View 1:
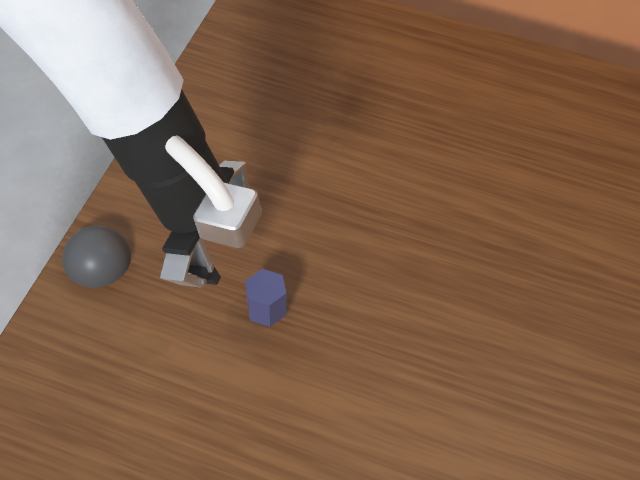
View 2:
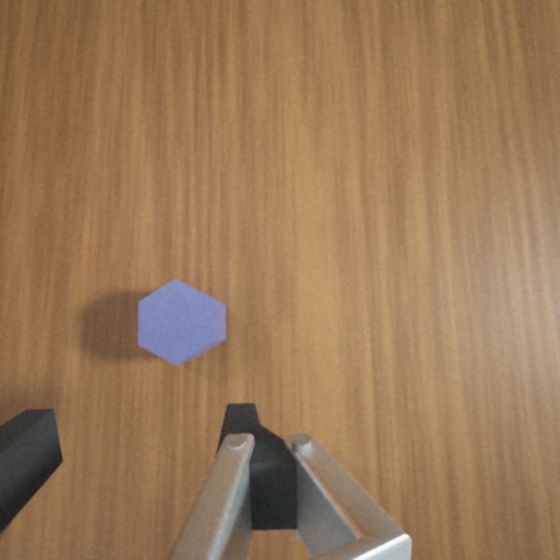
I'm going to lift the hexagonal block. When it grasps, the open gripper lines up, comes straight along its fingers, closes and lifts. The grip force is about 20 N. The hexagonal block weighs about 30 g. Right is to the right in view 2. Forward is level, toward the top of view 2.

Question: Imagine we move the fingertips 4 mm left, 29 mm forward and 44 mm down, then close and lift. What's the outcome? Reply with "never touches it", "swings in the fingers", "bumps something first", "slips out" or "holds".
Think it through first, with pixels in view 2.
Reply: Open fingertips: (121, 334) and (235, 331)
Their height above the table: 34 mm
Way in: clear.
The fingers overlap it by 6 mm from their tips.
Width at the pads: 32 mm
Once gripped, the pads press on it head-on.
Weight: about 30 g
Center of mass: (187, 322)
The pads can hold that.
Answer: holds

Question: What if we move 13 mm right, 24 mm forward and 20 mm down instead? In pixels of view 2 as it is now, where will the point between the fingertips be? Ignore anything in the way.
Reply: (206, 348)

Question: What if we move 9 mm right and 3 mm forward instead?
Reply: (176, 423)
